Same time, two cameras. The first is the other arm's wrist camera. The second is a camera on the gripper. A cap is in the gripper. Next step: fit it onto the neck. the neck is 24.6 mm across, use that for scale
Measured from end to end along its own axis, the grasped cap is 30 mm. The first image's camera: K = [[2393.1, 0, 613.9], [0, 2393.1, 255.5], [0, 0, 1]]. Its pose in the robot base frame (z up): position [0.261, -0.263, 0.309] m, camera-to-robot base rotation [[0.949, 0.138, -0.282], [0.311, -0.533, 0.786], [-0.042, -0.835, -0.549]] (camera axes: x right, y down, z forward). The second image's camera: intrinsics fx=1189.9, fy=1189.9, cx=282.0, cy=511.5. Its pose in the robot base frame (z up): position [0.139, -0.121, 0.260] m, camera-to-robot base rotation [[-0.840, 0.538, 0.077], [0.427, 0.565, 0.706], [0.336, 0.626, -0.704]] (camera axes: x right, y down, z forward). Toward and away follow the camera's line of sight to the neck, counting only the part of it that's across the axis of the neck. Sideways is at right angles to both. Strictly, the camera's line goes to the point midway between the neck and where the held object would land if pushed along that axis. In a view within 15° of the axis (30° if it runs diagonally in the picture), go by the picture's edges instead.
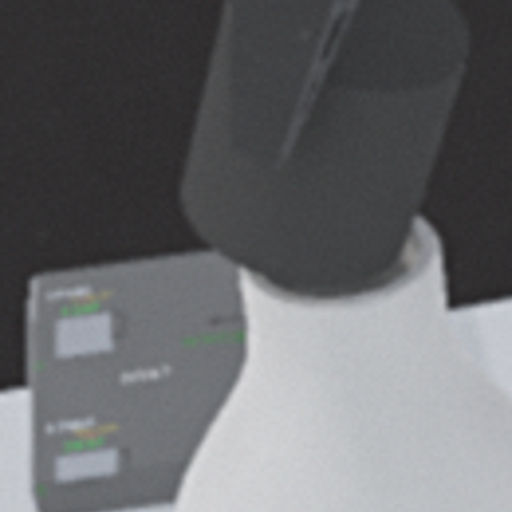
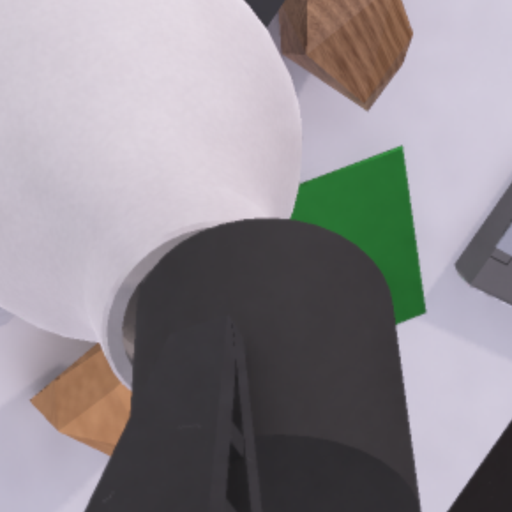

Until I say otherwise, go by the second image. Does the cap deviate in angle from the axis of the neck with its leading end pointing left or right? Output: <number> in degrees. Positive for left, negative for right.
-20

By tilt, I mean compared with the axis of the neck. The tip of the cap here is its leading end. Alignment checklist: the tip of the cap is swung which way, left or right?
right
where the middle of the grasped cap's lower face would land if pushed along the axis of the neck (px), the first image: (300, 244)
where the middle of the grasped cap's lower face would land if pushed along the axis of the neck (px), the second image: (250, 298)
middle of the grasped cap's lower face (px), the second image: (265, 320)
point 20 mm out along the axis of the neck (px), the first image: (321, 111)
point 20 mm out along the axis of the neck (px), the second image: (266, 423)
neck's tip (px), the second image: (209, 322)

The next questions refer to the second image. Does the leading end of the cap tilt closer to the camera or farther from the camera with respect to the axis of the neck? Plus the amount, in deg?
closer, 2°
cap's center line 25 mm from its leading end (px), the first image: (341, 49)
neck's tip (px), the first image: (339, 252)
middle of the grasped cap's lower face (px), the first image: (296, 211)
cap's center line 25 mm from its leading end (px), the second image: (271, 495)

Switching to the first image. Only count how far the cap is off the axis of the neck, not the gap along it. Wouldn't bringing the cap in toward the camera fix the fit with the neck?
Yes

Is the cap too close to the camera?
No.
